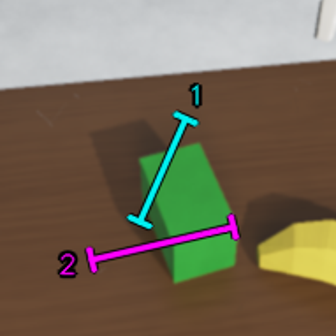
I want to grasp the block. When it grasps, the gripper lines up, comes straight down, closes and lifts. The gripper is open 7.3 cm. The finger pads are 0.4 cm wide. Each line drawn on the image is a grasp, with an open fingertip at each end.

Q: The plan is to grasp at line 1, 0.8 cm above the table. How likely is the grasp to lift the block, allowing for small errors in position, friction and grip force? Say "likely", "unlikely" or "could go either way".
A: unlikely
